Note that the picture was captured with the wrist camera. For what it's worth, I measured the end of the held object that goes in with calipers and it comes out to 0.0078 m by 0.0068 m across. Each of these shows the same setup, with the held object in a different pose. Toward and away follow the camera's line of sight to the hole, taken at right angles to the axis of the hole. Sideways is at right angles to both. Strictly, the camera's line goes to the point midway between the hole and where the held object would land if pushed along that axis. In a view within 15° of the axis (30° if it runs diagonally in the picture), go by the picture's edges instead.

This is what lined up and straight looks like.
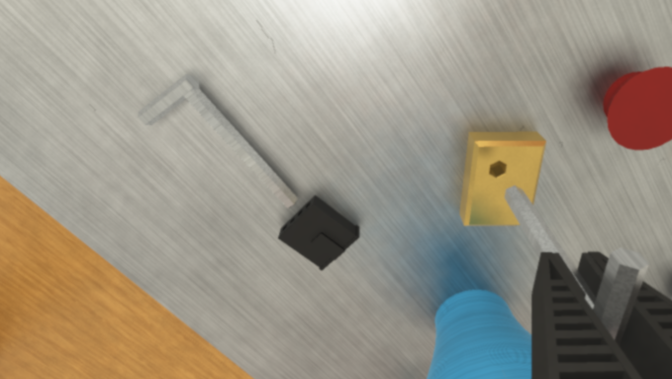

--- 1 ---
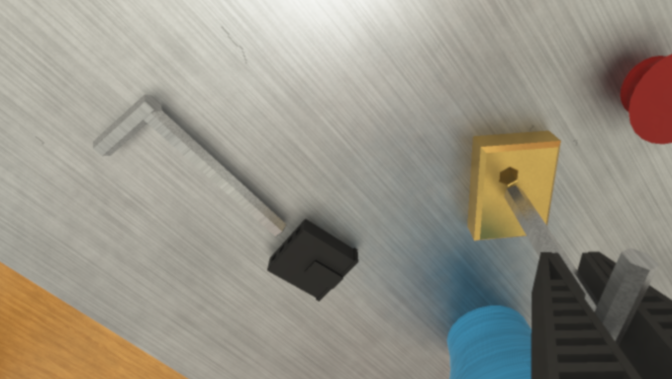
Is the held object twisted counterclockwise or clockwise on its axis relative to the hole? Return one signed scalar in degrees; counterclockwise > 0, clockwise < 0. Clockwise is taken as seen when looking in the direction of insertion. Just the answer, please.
-9

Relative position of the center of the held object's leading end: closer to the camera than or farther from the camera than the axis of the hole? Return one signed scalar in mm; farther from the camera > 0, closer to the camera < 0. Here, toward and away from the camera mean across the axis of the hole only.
7

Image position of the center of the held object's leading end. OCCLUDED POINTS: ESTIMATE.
(512, 193)

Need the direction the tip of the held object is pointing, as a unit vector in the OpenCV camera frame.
[-0.02, -0.44, 0.90]
